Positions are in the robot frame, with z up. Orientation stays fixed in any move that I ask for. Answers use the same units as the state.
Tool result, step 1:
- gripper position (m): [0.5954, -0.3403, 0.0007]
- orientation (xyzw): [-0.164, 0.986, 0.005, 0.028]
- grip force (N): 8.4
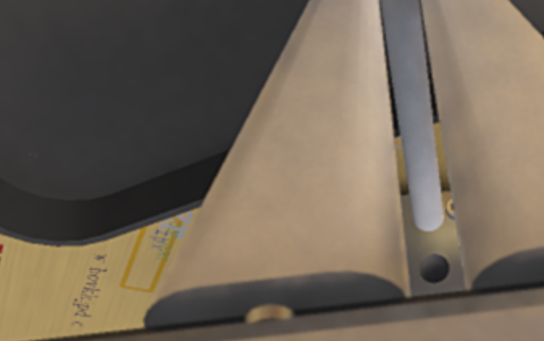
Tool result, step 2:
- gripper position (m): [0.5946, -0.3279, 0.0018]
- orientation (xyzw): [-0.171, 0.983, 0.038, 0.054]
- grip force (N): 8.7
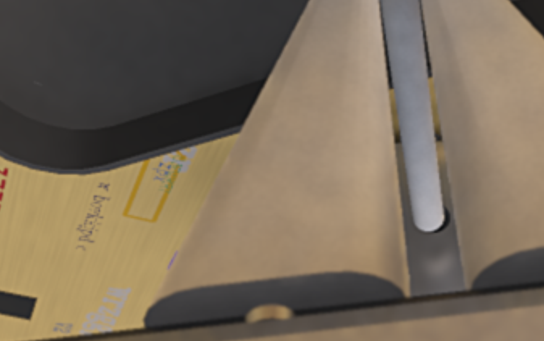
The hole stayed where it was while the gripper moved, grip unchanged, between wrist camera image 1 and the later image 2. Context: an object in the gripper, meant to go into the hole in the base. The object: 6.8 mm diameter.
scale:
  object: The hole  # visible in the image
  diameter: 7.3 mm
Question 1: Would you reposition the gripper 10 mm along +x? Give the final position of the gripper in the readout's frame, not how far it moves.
[0.6046, -0.3279, 0.0018]
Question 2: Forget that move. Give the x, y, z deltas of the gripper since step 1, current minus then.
[-0.0008, 0.0124, 0.0011]
